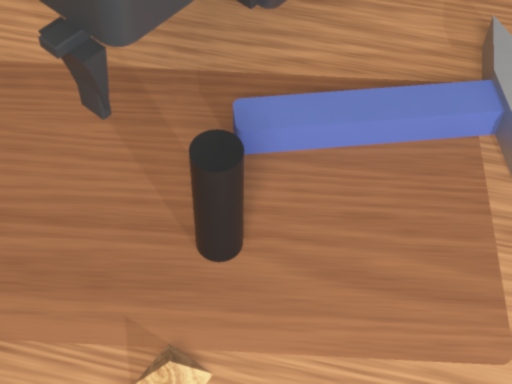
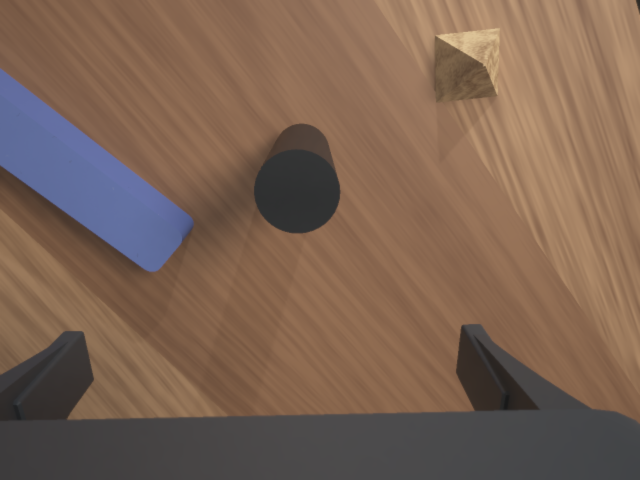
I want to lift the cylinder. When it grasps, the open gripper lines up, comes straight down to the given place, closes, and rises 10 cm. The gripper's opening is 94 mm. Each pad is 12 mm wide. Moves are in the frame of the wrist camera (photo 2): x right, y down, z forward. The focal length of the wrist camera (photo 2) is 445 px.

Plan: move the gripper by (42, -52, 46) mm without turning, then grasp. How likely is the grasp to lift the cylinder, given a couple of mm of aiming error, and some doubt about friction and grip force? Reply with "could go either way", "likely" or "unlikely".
unlikely

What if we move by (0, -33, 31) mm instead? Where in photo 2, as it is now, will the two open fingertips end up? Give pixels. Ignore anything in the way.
(139, 229) and (428, 225)
